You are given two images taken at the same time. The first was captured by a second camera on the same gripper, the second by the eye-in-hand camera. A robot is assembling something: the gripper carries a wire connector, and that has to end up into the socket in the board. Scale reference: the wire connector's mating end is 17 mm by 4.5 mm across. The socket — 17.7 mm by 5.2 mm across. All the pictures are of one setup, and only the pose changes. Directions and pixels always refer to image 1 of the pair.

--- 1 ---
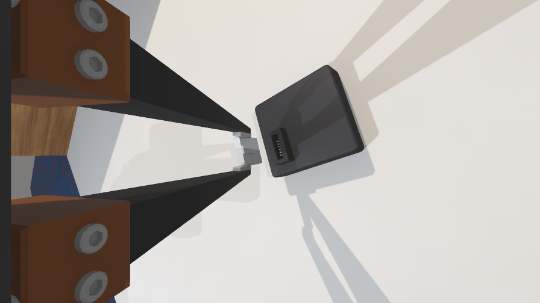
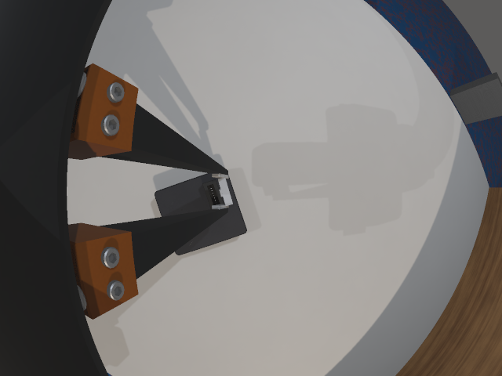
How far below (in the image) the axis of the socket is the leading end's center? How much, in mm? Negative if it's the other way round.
3.2

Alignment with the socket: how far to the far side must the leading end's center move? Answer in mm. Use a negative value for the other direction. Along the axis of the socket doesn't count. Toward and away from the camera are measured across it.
-8.2

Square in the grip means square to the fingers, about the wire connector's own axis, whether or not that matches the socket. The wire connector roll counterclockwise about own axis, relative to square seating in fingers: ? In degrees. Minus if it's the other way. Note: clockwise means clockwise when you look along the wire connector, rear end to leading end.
16.5
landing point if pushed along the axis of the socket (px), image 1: (267, 151)

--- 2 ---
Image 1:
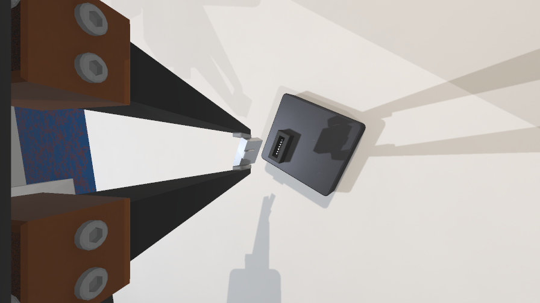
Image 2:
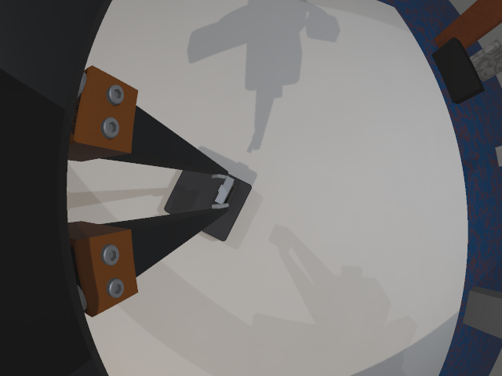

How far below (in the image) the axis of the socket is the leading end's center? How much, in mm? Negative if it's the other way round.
0.1

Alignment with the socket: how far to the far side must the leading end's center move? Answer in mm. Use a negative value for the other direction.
0.2

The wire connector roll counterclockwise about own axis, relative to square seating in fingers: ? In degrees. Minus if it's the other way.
-26.6
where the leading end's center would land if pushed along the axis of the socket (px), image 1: (278, 147)

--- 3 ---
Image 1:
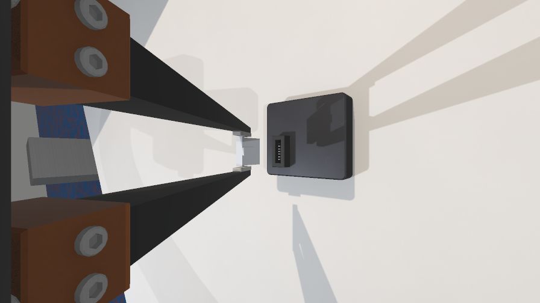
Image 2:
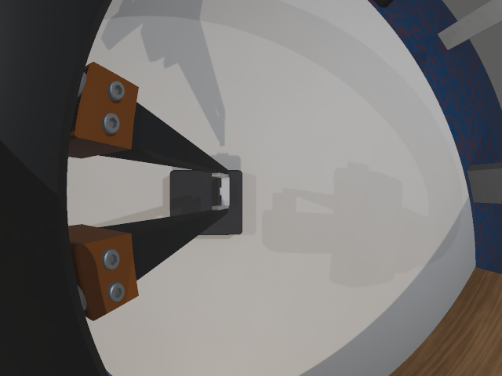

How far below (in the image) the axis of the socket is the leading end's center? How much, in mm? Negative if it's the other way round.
0.0

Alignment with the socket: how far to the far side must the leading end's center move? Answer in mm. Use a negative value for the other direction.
0.0

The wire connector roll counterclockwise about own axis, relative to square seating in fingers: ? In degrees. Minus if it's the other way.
0.0
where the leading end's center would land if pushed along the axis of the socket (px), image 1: (277, 151)

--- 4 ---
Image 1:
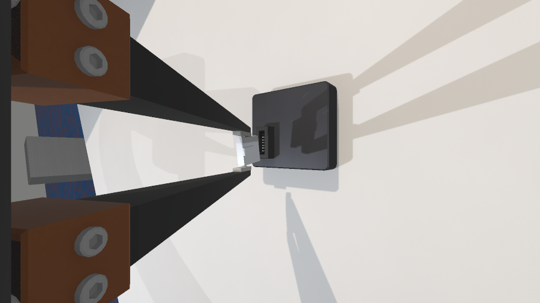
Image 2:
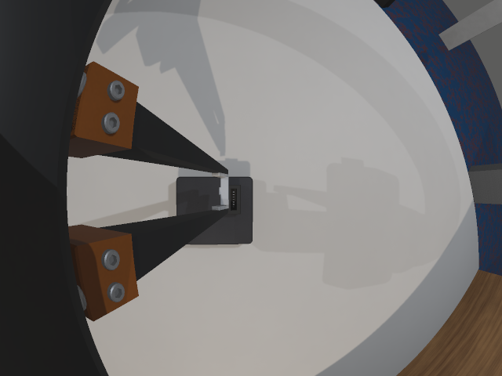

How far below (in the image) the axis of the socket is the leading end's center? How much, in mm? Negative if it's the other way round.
4.1

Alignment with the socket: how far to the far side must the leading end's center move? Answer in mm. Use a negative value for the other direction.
7.4

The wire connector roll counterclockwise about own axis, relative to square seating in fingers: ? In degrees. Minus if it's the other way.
0.3
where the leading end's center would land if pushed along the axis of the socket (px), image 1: (269, 148)

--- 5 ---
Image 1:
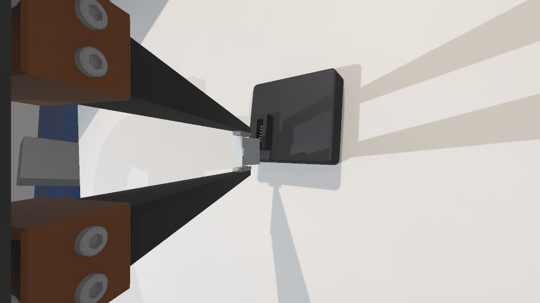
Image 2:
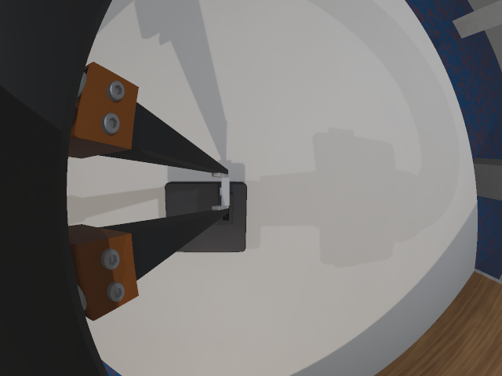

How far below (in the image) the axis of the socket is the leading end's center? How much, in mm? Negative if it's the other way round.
13.2

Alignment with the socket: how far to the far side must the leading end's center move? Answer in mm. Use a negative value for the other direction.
4.0

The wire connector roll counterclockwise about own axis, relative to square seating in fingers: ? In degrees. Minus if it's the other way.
0.0
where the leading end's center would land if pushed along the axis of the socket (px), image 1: (258, 151)
